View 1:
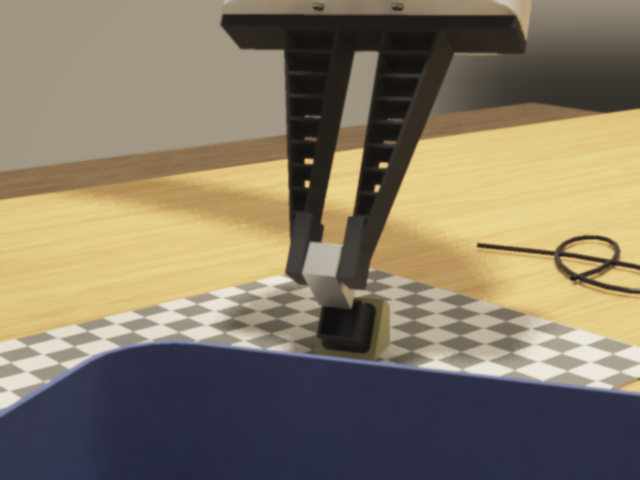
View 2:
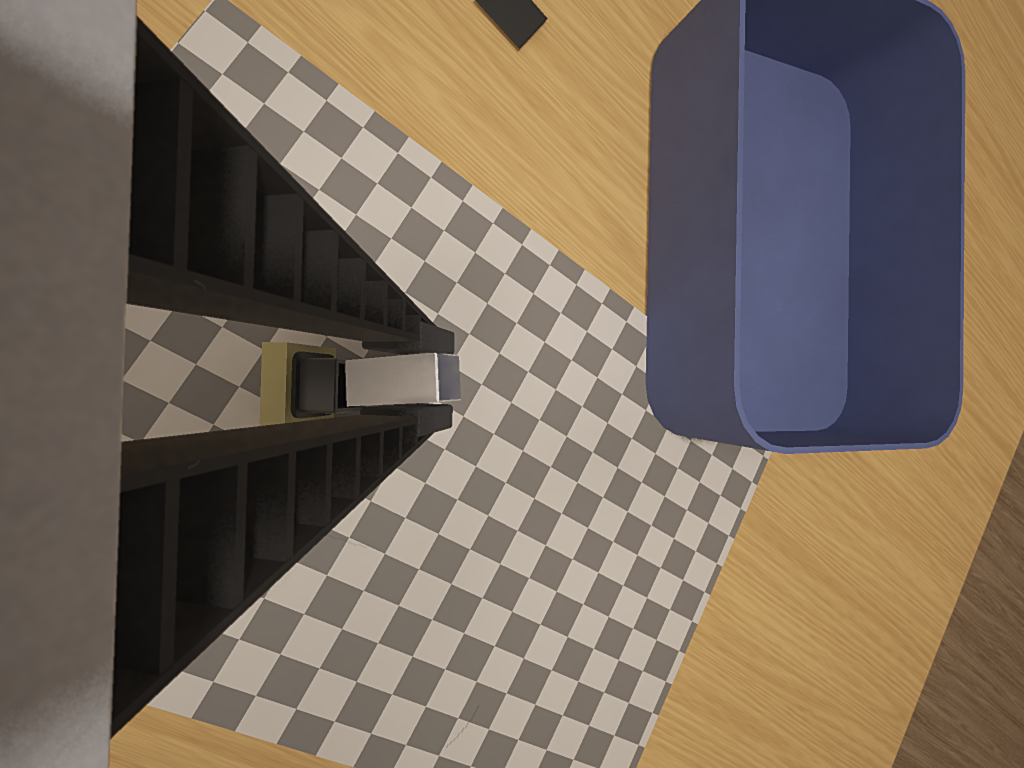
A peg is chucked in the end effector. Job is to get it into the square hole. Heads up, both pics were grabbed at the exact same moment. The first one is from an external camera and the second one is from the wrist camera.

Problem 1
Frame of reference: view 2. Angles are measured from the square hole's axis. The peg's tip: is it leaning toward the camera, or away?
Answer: away

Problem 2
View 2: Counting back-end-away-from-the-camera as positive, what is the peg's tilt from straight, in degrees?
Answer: -10 degrees

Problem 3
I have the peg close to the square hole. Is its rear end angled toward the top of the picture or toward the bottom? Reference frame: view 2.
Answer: Top

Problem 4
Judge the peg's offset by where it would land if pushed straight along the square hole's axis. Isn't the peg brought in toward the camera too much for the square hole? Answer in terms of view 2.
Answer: Yes

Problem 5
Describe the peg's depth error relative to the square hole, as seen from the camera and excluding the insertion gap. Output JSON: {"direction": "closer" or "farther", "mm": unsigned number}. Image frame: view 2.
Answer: {"direction": "closer", "mm": 9}

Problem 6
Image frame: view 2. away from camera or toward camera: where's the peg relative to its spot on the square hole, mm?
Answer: toward camera, 9 mm

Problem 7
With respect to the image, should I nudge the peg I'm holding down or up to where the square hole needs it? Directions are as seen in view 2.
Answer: down

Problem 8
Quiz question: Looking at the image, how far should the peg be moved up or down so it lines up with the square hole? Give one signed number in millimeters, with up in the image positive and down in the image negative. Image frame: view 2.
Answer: -1 mm
